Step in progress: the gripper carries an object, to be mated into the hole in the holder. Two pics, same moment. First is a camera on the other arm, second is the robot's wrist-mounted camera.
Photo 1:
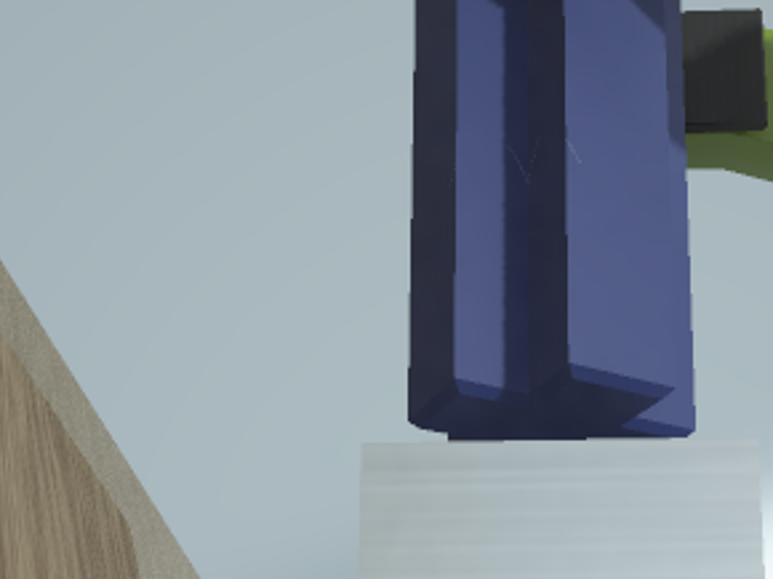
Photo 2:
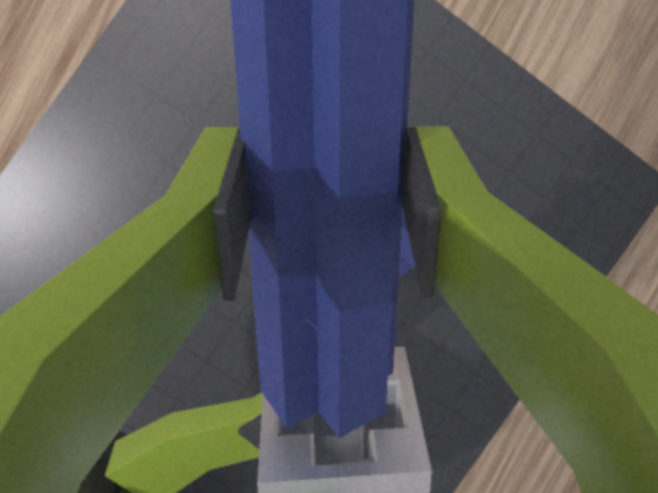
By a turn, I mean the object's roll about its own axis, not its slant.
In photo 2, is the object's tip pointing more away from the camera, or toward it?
Away

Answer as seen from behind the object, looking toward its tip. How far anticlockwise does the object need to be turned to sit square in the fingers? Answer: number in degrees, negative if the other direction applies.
-32

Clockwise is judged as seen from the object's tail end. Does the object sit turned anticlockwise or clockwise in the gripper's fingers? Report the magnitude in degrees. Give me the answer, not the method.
32° anticlockwise

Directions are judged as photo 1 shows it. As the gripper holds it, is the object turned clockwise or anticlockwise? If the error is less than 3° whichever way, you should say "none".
Clockwise
